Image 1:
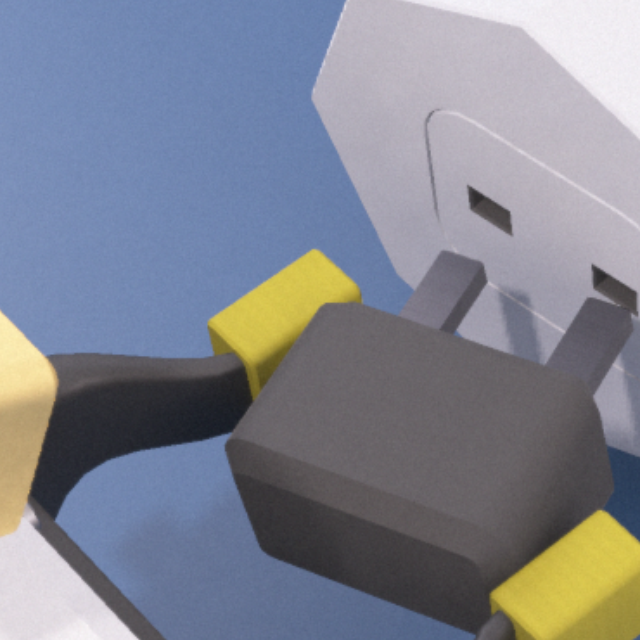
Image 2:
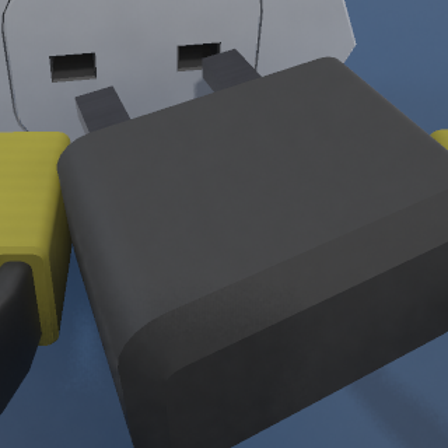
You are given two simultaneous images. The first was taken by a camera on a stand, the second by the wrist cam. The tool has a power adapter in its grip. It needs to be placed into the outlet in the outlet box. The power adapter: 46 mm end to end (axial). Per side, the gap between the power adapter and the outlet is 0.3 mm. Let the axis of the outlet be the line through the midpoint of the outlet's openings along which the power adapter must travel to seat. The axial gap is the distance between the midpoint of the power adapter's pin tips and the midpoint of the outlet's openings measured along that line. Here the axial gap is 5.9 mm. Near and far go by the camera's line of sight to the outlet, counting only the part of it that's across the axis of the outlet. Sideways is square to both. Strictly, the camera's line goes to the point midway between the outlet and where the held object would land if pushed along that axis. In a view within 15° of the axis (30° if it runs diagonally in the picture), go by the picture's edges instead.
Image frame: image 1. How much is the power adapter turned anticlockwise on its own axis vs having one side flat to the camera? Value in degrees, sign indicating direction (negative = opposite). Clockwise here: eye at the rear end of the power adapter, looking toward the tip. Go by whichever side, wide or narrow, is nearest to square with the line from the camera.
27.0
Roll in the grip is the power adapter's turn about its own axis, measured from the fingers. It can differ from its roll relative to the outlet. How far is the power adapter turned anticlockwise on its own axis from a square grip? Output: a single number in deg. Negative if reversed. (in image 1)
4.4
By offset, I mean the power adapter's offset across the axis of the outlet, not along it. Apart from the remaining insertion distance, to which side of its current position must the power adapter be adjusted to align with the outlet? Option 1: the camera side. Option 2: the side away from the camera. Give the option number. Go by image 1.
2
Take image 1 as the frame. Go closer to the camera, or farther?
Farther.
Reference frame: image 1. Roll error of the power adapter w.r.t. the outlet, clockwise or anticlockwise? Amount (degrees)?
4.7° anticlockwise
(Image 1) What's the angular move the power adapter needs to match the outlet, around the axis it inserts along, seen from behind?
4.7 degrees clockwise
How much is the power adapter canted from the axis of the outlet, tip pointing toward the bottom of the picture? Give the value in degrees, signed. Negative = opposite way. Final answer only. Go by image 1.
-11.8
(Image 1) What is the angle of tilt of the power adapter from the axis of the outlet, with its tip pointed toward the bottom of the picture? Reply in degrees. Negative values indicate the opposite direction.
-11.8
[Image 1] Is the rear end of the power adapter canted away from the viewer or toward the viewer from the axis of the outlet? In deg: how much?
5.7° toward
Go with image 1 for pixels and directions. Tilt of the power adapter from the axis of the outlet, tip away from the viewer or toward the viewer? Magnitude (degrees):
5.7° away
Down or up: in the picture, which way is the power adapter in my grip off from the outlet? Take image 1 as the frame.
down
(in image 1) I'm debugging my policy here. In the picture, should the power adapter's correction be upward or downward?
Upward
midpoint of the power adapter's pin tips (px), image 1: (538, 286)
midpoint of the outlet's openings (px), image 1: (551, 250)
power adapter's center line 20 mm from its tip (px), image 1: (466, 399)
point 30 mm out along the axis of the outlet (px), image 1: (400, 393)
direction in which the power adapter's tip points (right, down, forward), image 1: [0.45, -0.72, 0.52]
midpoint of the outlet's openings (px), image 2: (137, 62)
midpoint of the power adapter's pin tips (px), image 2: (158, 79)
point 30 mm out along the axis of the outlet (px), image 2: (165, 194)
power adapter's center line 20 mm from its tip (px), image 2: (213, 162)
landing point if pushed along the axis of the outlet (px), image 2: (152, 60)
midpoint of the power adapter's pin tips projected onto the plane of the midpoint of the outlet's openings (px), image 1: (567, 259)
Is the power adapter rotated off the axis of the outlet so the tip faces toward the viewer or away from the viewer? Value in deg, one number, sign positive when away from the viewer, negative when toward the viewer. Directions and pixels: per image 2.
-3.3
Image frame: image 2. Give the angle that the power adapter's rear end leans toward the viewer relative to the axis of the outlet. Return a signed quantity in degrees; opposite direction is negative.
-3.3
